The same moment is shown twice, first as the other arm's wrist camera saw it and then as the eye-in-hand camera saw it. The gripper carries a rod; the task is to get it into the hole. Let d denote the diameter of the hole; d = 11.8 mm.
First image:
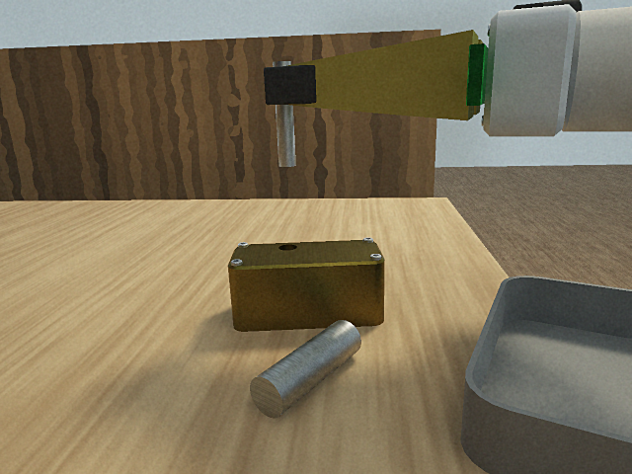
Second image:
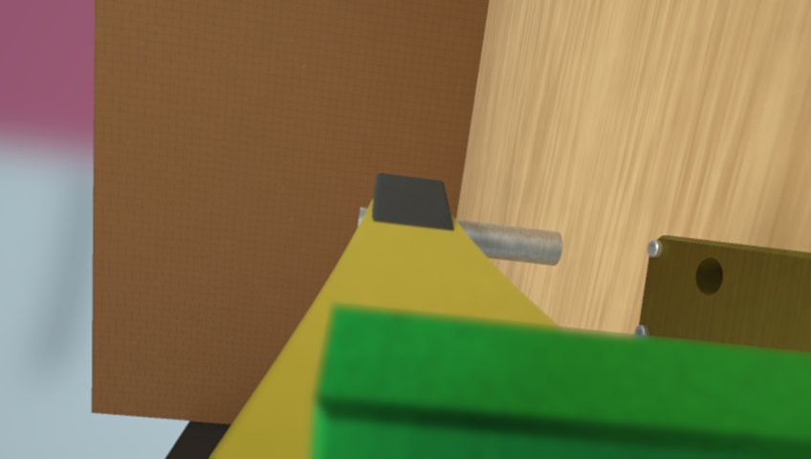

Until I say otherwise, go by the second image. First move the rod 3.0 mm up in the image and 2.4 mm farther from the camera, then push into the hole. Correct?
No. That move goes the wrong way. Move the rod 3.0 mm down in the image and 2.4 mm farther from the camera. Then push it straight in.
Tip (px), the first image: [287, 165]
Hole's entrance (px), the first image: [287, 247]
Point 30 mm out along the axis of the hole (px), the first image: [285, 200]
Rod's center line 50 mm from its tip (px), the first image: [282, 77]
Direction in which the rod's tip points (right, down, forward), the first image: [0.04, 0.96, 0.29]
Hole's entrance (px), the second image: [708, 276]
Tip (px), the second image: [555, 248]
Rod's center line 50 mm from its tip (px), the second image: [388, 228]
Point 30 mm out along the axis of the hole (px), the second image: [616, 265]
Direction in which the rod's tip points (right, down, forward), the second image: [0.99, 0.12, 0.07]
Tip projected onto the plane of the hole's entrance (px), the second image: [715, 267]
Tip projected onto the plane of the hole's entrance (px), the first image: [291, 245]
